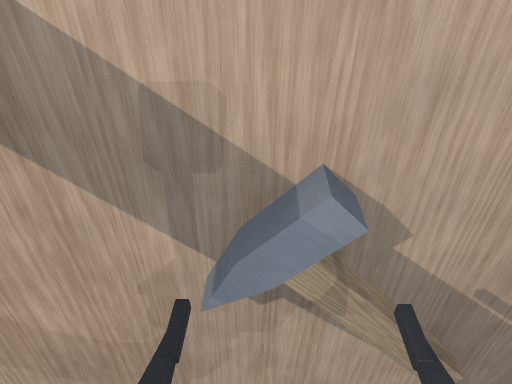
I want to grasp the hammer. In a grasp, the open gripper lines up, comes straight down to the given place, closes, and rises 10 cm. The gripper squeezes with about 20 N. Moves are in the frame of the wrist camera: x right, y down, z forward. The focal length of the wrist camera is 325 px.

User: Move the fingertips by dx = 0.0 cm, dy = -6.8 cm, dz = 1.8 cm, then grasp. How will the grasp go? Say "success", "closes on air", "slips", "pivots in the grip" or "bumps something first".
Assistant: closes on air

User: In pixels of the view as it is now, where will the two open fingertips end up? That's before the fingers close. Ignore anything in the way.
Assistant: (198, 147) and (377, 148)

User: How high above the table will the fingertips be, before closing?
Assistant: 0.5 cm
